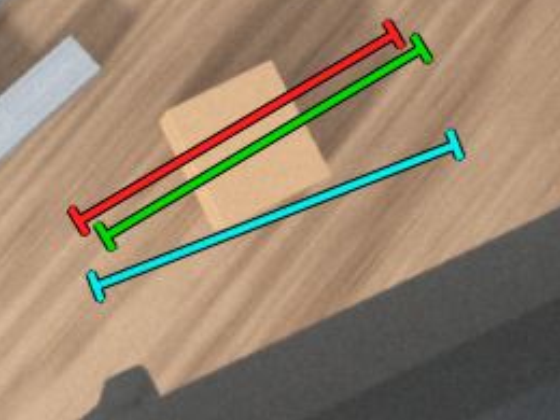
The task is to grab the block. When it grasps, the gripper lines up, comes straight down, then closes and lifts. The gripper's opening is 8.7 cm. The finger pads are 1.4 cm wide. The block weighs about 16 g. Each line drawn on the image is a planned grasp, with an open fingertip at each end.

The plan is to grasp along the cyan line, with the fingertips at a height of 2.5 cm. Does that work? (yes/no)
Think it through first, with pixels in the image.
Open fingertips: [95, 286] and [455, 144]
Way in: clear.
Between the pads: nothing. They close 0.2 cm short of it.
Answer: no
